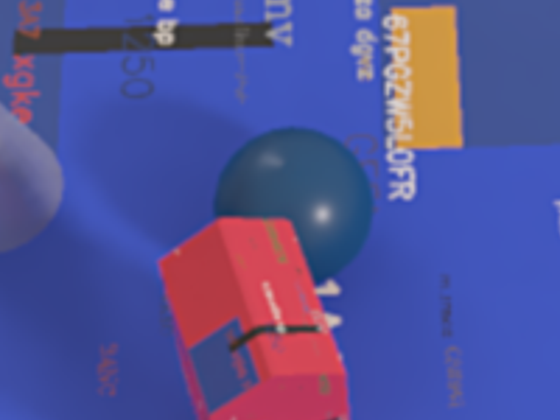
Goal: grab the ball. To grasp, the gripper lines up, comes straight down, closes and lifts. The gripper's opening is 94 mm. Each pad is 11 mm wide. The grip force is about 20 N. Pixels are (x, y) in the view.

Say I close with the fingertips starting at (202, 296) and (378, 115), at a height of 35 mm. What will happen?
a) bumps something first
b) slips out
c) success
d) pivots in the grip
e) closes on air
c
